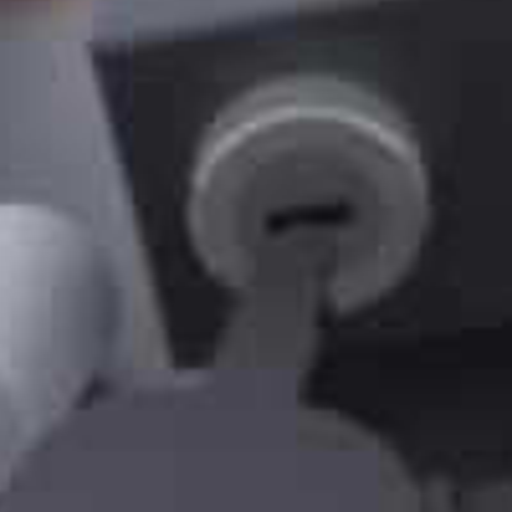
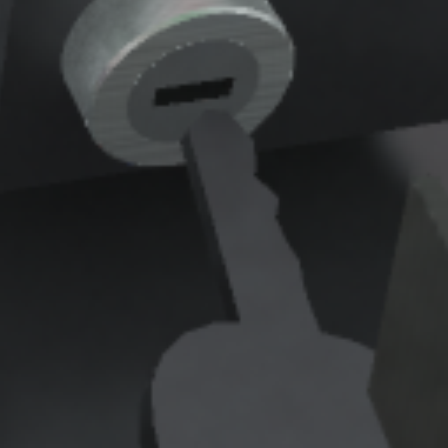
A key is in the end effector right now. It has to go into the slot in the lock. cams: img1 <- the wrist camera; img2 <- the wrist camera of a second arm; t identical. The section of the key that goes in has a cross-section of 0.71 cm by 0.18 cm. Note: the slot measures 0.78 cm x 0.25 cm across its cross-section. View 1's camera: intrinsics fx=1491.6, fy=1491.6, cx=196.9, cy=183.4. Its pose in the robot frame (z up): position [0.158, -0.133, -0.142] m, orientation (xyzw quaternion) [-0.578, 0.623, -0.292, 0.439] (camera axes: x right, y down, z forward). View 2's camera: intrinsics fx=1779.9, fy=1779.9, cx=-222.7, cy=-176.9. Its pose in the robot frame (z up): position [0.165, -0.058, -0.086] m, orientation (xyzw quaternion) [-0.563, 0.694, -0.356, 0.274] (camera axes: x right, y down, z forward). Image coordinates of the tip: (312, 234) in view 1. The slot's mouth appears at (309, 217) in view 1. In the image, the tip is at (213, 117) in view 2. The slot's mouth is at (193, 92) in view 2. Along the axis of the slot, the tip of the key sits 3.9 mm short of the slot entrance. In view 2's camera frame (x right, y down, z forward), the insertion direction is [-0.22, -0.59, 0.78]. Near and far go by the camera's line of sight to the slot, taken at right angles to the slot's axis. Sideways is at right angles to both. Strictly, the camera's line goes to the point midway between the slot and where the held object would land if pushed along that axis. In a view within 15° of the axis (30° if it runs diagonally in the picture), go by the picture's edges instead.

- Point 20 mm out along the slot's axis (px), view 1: (313, 347)
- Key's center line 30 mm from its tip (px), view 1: (230, 463)
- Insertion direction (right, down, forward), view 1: [0.05, -0.46, 0.88]
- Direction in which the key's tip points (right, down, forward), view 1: [0.25, -0.48, 0.84]
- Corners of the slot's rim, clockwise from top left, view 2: (156, 88), (234, 76), (229, 95), (152, 107)
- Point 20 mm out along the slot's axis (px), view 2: (287, 259)
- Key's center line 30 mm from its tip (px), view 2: (296, 398)
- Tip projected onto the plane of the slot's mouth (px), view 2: (196, 87)
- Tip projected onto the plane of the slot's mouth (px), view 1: (311, 212)
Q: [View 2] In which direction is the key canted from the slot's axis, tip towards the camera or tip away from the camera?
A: Away
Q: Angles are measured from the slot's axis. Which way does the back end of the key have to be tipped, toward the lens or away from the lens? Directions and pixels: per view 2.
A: Away from the lens
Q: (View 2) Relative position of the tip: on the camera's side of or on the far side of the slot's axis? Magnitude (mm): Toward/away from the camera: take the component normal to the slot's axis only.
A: Camera's side, 0.3 mm
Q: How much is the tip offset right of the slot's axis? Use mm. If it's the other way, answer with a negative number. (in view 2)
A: 0.5
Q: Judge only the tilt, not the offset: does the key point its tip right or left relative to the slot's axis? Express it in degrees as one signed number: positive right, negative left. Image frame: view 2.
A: 10
